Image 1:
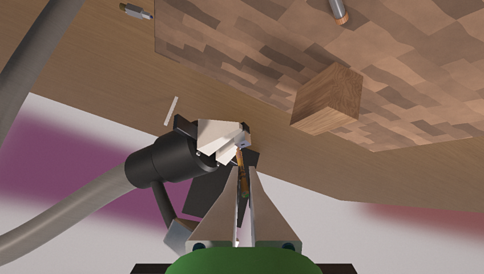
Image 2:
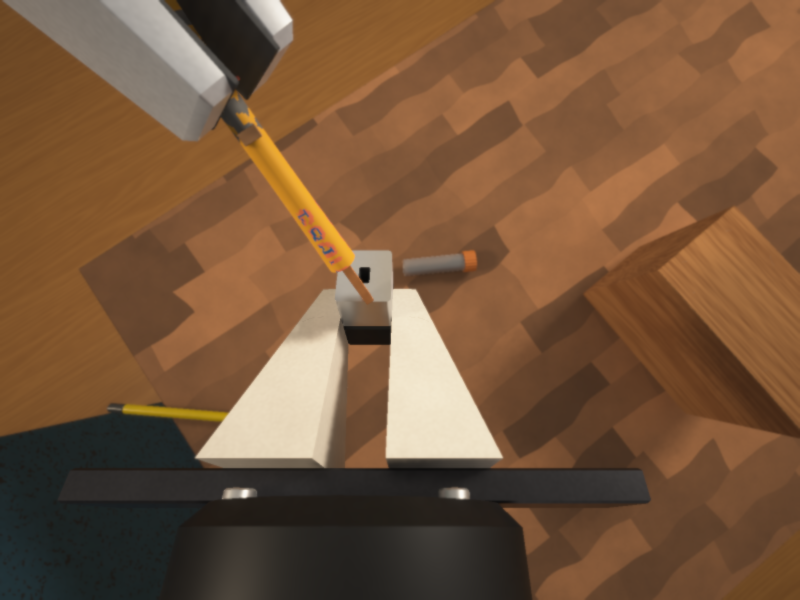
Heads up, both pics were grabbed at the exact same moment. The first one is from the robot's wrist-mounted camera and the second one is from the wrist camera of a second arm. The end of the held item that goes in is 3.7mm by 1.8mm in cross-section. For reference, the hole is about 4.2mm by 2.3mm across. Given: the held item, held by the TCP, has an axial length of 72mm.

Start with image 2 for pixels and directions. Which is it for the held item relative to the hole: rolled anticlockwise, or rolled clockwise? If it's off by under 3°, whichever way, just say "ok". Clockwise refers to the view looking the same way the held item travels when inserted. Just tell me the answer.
anticlockwise
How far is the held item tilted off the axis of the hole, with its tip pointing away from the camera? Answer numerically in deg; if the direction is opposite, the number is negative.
-24
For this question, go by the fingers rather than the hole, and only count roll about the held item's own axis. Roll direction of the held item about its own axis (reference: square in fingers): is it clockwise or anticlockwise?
clockwise
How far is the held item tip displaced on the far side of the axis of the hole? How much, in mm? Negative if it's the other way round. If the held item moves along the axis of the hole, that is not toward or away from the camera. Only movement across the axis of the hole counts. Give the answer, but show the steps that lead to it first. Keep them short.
Image 2: tip at [368, 298], hole at [364, 275]
Image 1: tip at [237, 148], hole at [242, 144]
Let g be the gap along the axis, d the offset away from image 2's camera, and s the offset to the right in image 2
s ≈ 0.1 mm
In image 2 it looks -5.1 mm out along the axis: 0.58 g + 0.81 d = -5.1
In image 1 it looks 3.3 mm out along the axis: 0.87 g - 0.31 d + 0.38 s = 3.3
Solving: g = 1.2 mm, d = -7.2 mm
So: -7.2
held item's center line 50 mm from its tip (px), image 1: [242, 176]
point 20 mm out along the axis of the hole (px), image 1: [244, 162]
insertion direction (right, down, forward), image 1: [-0.08, -0.85, 0.52]
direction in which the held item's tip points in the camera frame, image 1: [-0.11, -0.43, 0.89]
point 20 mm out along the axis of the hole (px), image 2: [353, 211]
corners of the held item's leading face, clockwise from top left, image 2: [362, 297], [369, 292], [374, 300], [367, 305]
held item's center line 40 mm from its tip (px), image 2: [238, 118]
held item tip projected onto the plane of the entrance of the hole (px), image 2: [369, 301]
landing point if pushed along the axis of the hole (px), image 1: [237, 147]
